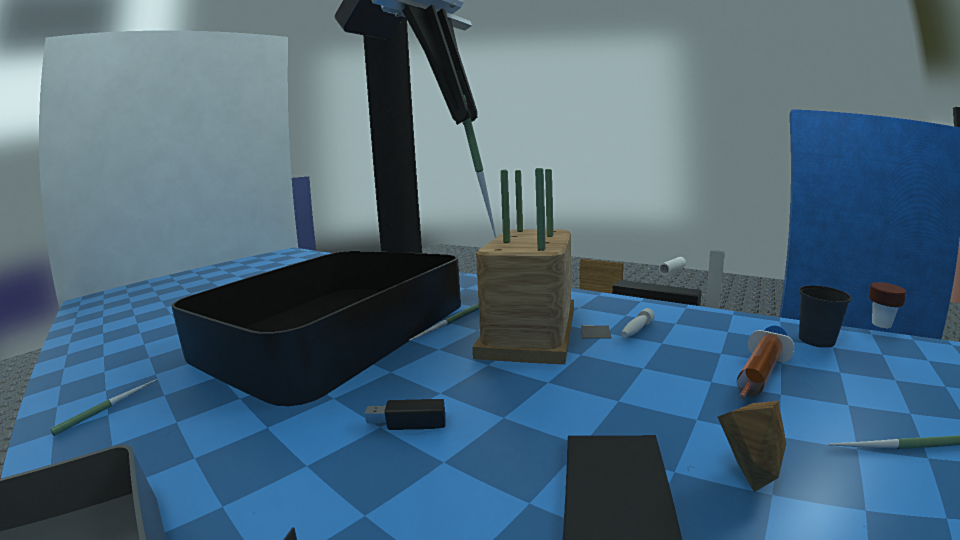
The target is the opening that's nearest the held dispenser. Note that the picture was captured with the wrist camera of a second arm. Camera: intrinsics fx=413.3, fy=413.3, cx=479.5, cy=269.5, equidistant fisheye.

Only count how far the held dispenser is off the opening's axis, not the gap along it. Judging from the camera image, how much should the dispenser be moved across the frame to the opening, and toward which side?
1.3 mm toward the right
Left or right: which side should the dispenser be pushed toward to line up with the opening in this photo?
right
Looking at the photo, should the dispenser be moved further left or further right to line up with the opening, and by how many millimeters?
Further right, 1.3 mm
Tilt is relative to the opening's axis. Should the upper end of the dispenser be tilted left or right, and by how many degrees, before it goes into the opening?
Right, 11 degrees
